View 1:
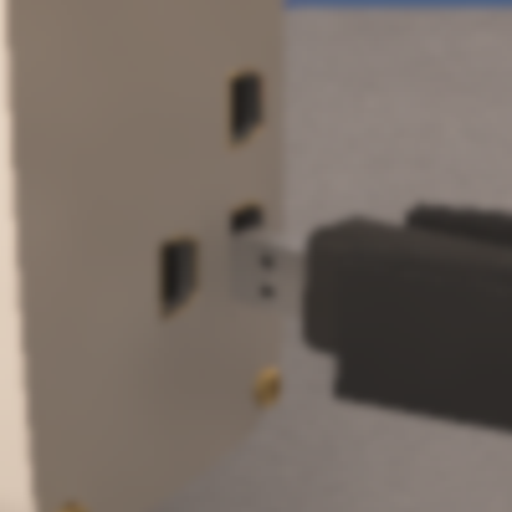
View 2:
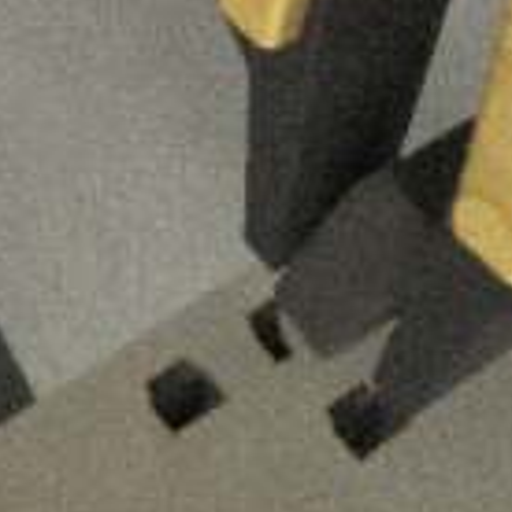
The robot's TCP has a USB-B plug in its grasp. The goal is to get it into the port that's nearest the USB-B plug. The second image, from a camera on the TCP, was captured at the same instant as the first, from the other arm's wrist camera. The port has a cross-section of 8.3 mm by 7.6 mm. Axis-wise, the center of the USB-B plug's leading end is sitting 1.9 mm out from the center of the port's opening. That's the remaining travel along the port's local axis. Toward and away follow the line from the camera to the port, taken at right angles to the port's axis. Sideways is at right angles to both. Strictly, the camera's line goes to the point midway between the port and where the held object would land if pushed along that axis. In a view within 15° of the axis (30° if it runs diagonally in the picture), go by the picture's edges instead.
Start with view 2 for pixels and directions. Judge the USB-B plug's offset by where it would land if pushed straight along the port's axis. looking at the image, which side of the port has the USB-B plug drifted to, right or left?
right
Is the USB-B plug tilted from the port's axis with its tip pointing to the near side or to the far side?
far side
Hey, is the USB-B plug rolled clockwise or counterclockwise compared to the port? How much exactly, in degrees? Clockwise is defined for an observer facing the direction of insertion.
clockwise, 2°
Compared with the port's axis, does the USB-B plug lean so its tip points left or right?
left
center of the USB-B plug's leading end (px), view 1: x=249, y=260
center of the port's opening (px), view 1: x=247, y=238
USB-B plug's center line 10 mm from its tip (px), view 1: x=316, y=277
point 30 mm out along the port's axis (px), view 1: x=479, y=274
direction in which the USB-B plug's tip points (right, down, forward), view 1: [-0.81, -0.19, 0.56]
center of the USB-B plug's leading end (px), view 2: x=310, y=327
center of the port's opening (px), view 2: x=283, y=325
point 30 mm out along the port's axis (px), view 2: x=331, y=193
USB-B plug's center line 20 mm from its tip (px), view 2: x=368, y=271
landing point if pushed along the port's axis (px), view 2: x=307, y=333
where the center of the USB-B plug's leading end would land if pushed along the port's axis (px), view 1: x=236, y=258
